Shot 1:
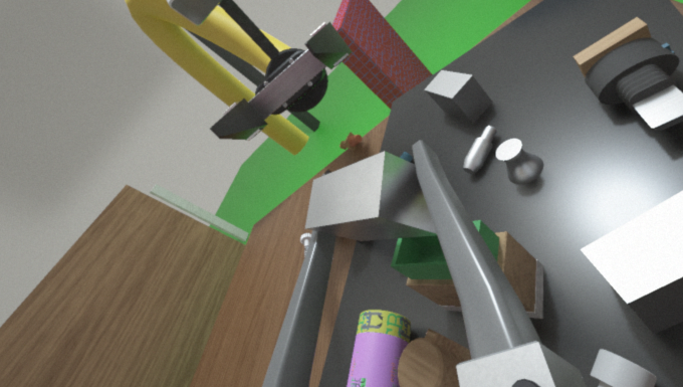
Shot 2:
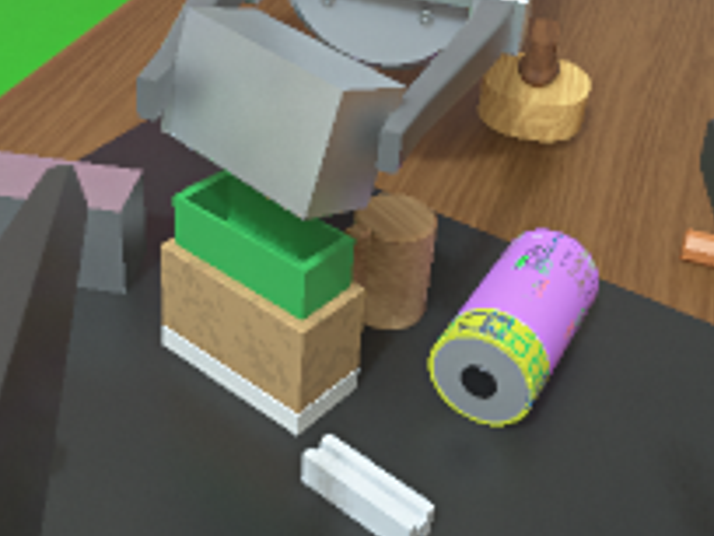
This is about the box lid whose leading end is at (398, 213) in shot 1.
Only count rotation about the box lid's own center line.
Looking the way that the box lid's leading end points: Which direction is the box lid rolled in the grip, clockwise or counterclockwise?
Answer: Clockwise

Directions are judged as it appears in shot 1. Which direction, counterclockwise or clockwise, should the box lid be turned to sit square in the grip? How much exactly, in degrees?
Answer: Counterclockwise, 25.0°

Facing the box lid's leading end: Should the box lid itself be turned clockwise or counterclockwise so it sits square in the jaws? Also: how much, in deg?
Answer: Clockwise, 25.0°

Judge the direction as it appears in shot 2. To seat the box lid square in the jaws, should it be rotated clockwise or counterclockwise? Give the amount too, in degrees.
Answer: Counterclockwise, 25.0°

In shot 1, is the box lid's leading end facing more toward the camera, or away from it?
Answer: Away

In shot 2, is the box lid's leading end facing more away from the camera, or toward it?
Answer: Away
